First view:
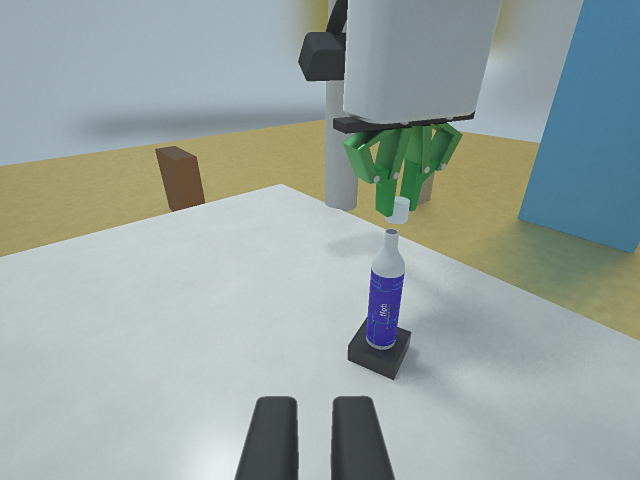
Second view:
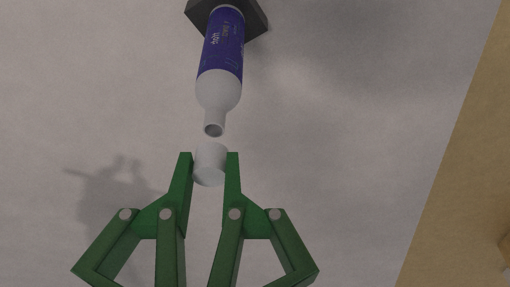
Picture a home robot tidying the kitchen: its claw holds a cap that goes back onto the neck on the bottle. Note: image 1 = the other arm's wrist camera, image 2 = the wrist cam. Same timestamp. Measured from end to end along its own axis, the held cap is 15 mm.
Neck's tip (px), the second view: [213, 130]
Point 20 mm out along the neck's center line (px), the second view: [209, 162]
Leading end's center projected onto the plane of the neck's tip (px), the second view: [214, 134]
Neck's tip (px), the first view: [391, 231]
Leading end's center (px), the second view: [212, 151]
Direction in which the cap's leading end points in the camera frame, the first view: [0.01, 0.88, 0.48]
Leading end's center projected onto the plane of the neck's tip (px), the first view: [394, 233]
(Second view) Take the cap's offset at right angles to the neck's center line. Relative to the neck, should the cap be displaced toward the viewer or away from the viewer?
Toward the viewer
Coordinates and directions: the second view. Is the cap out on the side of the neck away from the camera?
Yes
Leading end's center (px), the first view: [396, 219]
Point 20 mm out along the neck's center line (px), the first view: [394, 206]
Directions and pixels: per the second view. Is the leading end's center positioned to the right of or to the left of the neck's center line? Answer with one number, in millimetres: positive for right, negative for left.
0.7
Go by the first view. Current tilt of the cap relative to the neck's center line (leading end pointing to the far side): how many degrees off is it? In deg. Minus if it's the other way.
0
